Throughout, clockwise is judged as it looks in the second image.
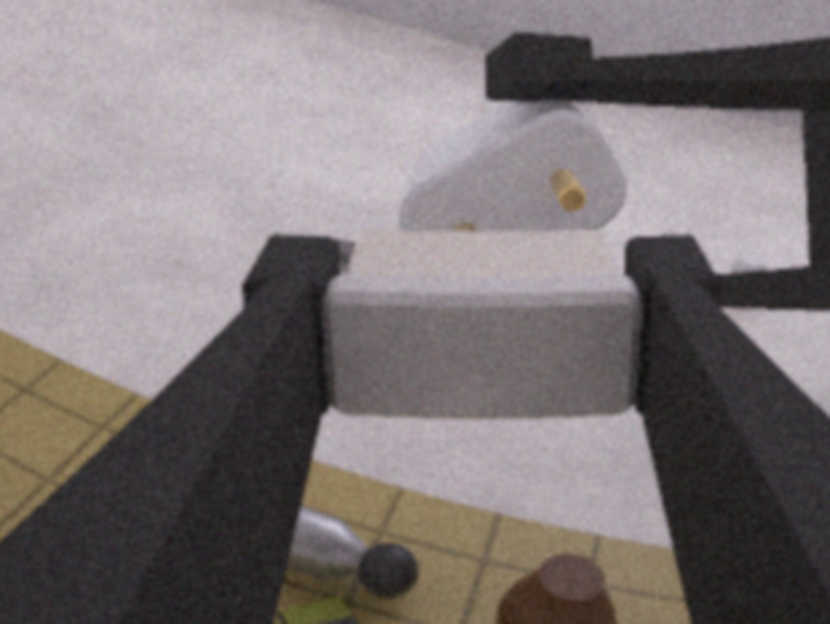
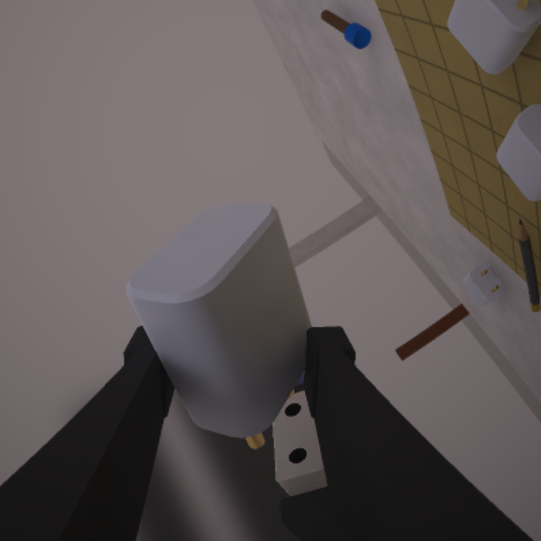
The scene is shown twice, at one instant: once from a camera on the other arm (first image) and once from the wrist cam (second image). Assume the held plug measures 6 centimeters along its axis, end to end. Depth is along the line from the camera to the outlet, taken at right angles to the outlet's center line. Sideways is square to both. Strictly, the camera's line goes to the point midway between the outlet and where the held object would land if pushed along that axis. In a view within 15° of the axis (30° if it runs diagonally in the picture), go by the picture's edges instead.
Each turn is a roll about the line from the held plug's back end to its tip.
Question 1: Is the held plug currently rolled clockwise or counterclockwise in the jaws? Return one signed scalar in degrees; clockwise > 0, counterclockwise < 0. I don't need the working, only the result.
+30
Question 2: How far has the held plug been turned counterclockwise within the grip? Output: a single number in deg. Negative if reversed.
-30
